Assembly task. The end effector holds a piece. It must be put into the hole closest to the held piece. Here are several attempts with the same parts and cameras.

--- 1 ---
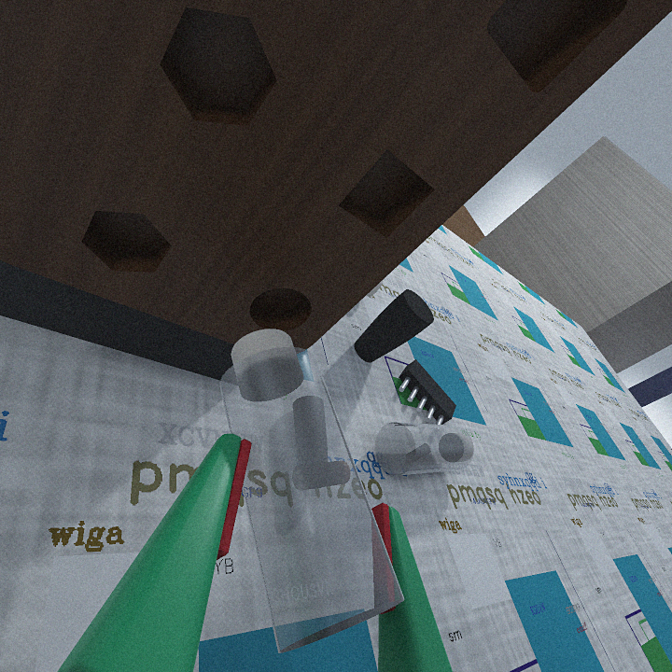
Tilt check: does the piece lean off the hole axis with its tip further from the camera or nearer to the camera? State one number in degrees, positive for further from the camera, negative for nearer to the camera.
-8
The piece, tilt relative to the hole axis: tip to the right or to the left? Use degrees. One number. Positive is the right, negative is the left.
-11
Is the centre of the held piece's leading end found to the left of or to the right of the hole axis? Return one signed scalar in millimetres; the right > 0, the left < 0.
-6.0
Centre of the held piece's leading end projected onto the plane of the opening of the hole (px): (259, 300)

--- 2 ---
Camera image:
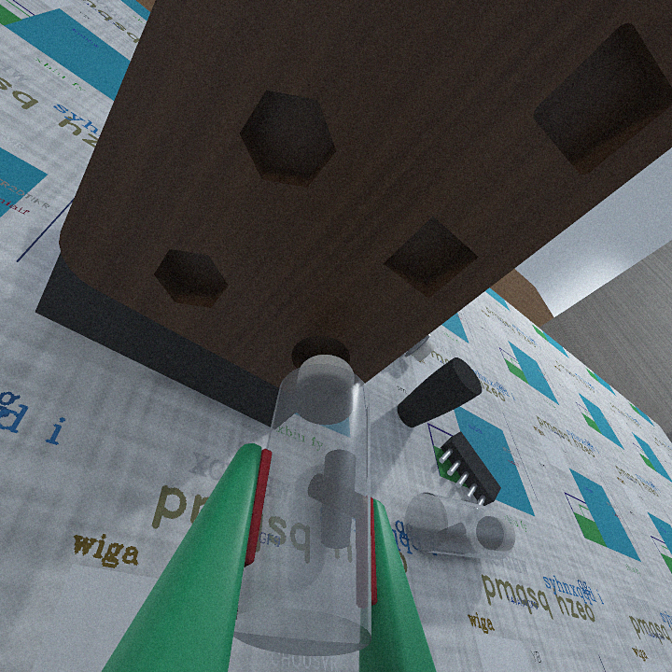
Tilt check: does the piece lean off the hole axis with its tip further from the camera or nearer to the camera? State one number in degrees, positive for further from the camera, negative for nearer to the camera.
1
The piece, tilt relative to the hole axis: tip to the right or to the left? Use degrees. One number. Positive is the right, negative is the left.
2
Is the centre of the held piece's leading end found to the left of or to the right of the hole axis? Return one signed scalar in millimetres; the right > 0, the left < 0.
2.0
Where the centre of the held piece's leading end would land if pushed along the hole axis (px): (327, 351)
